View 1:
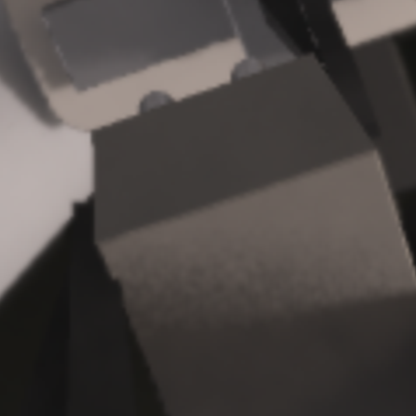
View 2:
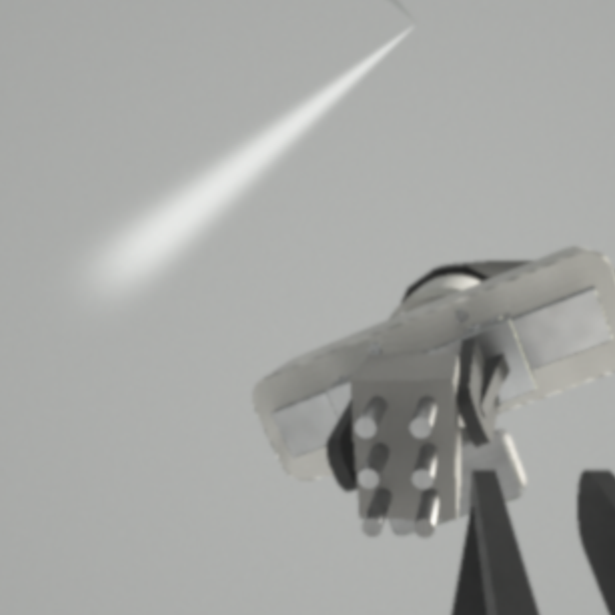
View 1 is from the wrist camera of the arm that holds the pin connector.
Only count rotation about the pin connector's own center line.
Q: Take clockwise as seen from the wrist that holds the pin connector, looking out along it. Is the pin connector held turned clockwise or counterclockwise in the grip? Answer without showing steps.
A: counterclockwise
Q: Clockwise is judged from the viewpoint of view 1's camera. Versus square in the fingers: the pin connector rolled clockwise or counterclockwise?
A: counterclockwise
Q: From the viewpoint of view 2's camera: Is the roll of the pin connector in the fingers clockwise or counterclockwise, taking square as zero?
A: clockwise
